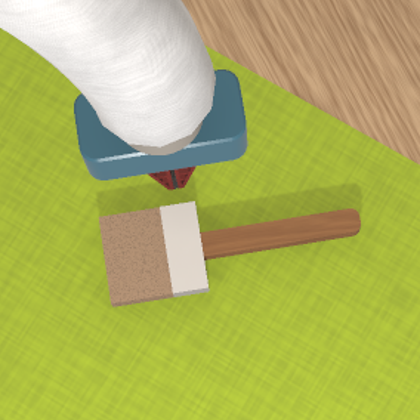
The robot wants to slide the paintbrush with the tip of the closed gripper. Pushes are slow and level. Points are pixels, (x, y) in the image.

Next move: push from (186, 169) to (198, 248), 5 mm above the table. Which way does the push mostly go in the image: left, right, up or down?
down

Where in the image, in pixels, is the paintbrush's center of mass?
(198, 247)

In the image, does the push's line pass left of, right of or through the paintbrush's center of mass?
Through it

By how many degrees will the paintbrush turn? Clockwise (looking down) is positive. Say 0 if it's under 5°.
0
